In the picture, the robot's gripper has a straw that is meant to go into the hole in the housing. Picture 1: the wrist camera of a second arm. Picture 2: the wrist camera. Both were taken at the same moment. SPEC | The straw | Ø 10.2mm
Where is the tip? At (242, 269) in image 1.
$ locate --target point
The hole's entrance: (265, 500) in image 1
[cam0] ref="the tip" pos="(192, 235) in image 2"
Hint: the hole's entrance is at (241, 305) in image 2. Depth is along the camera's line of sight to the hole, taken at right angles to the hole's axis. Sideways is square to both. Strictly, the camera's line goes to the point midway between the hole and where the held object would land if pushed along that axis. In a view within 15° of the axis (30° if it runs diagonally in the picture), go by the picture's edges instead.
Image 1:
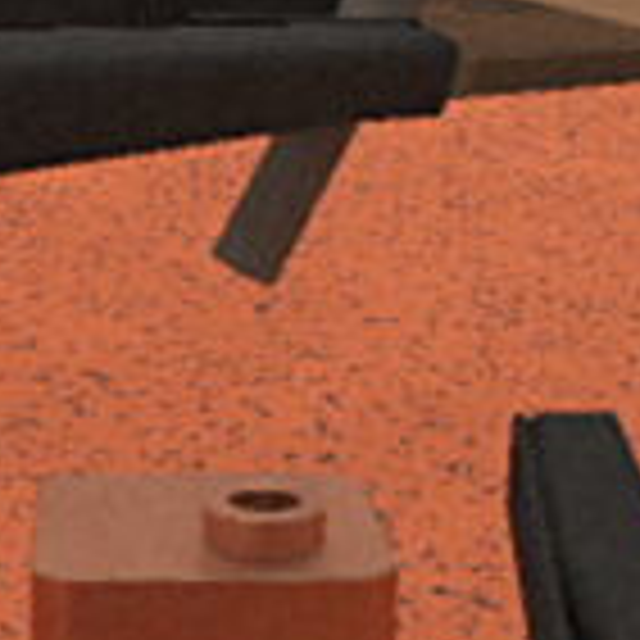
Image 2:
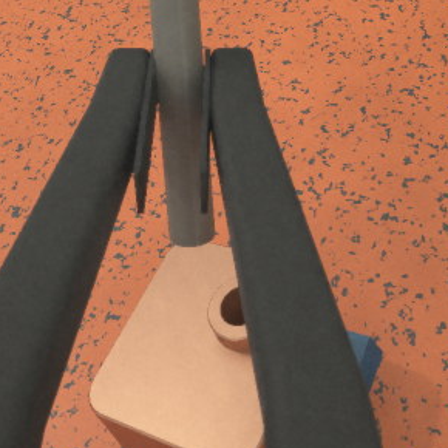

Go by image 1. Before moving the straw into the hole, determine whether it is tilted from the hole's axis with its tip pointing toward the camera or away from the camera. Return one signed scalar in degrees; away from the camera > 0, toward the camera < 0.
-1

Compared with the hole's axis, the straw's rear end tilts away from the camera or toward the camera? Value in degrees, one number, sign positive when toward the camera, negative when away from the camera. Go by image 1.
-1

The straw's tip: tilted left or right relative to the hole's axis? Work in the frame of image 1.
Left

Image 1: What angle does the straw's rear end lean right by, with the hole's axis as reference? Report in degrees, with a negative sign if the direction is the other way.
26

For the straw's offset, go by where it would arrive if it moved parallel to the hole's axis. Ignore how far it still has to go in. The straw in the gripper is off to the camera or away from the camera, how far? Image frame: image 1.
To the camera, 2 mm.
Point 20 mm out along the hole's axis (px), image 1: (268, 366)
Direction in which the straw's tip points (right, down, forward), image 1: [-0.47, 0.87, 0.16]
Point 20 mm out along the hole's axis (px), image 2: (215, 257)
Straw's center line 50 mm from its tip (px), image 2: (175, 15)
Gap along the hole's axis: 34 mm
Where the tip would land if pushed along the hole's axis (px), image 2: (238, 322)
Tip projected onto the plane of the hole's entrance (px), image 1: (236, 503)
